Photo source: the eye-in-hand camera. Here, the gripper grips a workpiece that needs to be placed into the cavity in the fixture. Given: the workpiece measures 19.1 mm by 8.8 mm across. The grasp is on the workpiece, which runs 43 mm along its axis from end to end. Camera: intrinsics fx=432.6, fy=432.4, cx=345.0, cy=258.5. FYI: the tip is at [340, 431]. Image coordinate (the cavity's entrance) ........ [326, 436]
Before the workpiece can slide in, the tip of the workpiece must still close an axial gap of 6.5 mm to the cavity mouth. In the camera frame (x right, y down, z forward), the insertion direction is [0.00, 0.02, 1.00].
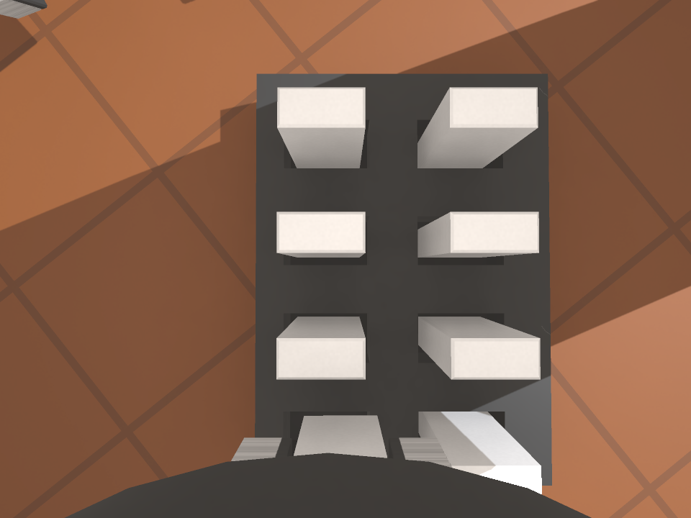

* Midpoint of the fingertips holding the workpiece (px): [340, 482]
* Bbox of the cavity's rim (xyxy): [283, 411, 369, 461]
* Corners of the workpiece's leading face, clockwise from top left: [306, 417], [374, 417], [374, 446], [306, 446]
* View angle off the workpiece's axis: 20 degrees
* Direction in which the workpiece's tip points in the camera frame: [-0.01, 0.02, 1.00]
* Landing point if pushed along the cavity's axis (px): [340, 422]
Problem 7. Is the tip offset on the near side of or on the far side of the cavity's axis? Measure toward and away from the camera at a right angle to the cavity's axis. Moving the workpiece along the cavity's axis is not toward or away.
Near side
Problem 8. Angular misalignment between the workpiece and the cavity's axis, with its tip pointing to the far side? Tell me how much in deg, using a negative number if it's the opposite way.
0
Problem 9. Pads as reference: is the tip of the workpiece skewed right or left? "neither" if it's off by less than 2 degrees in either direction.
neither
